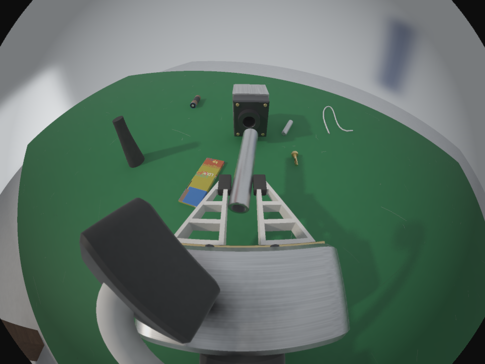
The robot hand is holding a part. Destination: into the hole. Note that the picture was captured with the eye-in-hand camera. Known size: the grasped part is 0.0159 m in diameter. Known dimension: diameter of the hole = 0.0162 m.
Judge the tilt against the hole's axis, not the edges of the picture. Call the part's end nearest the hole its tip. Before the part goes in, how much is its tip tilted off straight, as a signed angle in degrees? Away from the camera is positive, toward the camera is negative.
-2°
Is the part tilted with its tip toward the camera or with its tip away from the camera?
It's tilted 2° with its tip toward the camera.
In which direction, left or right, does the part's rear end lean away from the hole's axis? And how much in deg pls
8° left
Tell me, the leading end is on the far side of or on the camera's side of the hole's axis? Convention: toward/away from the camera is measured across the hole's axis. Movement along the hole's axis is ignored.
camera's side
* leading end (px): [250, 134]
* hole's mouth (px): [249, 122]
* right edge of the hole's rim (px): [255, 121]
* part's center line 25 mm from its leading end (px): [248, 149]
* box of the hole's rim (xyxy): [243, 116, 255, 127]
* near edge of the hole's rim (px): [248, 116]
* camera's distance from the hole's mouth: 22.9 cm
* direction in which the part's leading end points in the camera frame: [0.13, -0.77, 0.62]
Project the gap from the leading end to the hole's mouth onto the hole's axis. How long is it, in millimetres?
Hard to tell from this far: roughly 32 to 56 mm. A closer look would settle it.
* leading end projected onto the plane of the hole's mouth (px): [249, 116]
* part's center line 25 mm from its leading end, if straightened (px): [251, 148]
